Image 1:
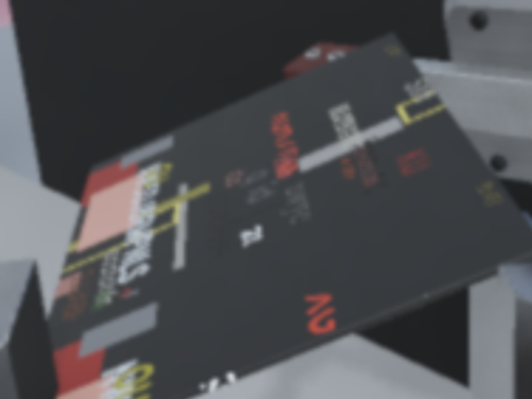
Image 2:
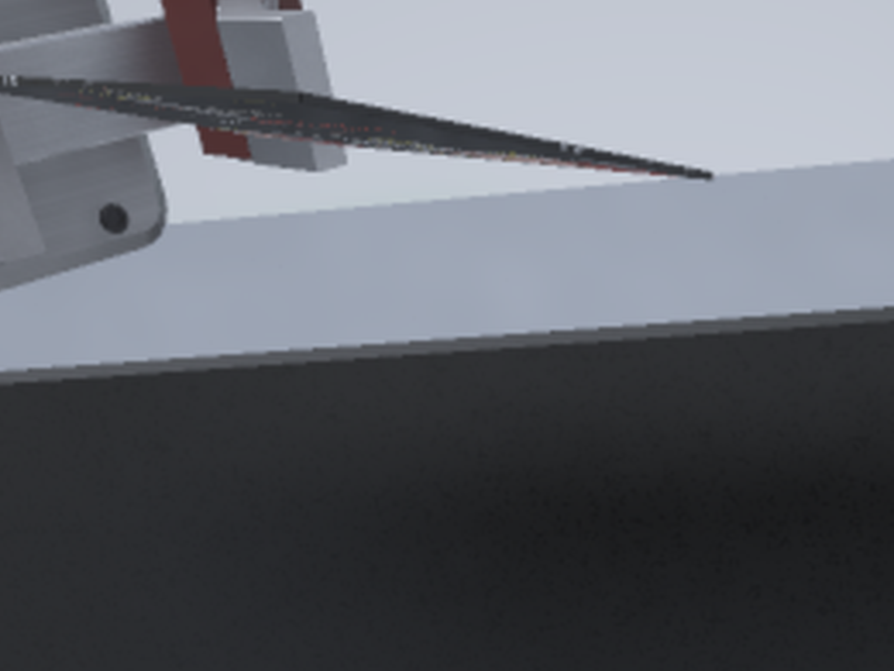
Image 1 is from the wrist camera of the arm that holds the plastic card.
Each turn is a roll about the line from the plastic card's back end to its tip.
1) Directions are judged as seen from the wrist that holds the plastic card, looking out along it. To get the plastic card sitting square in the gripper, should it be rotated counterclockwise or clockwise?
clockwise
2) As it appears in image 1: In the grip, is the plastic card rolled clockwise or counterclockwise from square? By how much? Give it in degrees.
counterclockwise, 19°
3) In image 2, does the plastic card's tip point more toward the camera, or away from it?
toward
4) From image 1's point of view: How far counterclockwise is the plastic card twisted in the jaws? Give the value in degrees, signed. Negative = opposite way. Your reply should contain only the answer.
19
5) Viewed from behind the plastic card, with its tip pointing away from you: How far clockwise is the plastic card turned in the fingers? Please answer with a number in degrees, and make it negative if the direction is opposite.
-19
